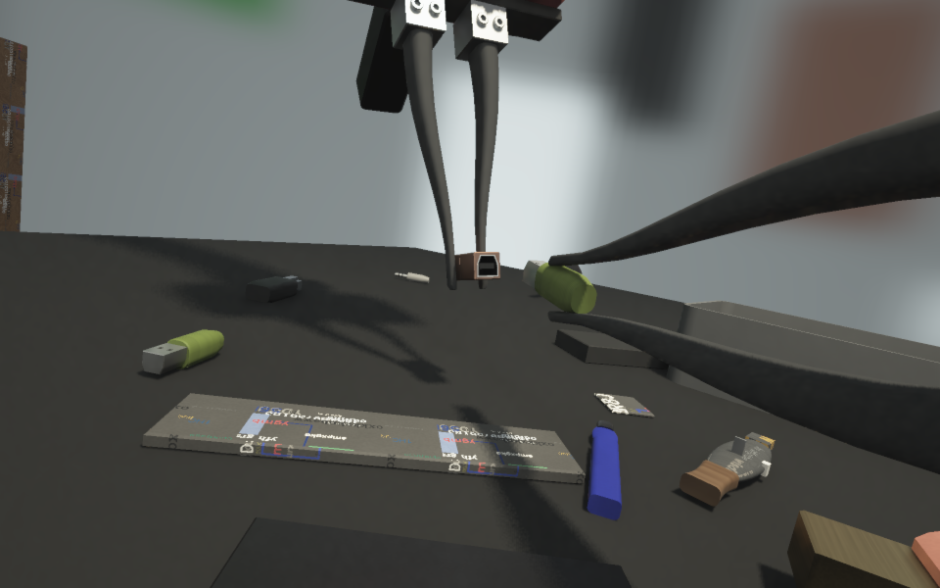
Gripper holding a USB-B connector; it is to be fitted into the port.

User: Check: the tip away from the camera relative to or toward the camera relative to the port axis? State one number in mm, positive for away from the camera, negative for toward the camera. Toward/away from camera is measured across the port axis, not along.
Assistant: 2.6
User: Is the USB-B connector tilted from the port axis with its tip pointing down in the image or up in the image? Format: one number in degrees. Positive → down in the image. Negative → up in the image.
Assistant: -13.9
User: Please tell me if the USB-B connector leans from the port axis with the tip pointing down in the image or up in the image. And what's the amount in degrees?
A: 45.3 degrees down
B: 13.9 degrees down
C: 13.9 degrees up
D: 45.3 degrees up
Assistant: C
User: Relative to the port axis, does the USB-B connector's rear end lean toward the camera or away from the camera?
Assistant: toward
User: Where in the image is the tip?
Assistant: [534, 270]
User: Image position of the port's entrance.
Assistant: [487, 265]
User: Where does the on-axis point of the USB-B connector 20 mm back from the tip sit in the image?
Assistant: [560, 285]
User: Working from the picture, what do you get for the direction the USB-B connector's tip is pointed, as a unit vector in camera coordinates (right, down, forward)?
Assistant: [-0.27, -0.27, 0.93]
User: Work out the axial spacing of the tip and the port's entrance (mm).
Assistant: 28.6
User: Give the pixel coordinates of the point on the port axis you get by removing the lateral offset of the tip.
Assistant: [527, 262]
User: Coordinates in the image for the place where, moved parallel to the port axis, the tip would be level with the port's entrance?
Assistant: [494, 272]
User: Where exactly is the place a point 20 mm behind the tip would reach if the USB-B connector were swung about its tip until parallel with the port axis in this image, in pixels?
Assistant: [571, 268]
